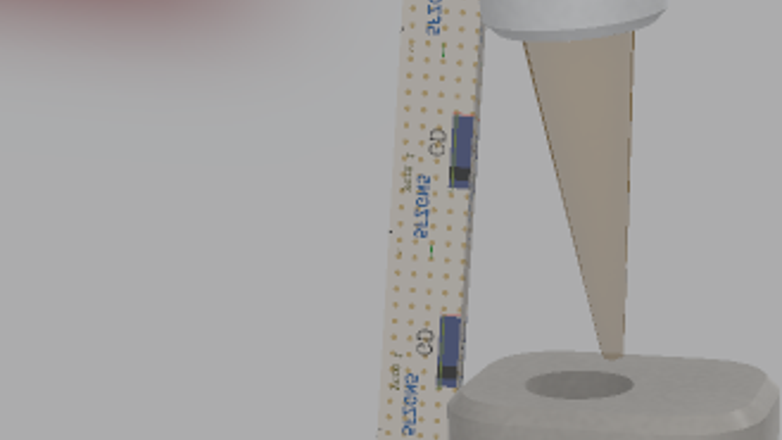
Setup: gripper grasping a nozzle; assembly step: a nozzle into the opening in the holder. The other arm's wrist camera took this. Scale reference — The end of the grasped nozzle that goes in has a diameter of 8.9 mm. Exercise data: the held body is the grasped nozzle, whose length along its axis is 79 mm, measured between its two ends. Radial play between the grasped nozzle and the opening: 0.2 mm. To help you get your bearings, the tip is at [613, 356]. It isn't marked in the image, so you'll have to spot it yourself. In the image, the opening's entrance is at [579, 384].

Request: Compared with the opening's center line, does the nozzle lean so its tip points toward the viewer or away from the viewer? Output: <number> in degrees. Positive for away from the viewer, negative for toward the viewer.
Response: 7

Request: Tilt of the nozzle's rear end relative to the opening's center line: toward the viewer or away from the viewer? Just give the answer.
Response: toward

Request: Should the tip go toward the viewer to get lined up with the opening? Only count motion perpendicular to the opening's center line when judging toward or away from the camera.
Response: no

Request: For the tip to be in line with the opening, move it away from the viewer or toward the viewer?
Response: away

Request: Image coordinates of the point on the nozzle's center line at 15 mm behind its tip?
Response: [594, 179]

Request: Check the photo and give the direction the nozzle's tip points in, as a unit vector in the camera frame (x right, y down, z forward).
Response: [0.08, 0.89, 0.44]

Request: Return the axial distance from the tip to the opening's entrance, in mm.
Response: 2.9

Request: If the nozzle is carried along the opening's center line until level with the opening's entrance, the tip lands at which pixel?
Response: [613, 389]
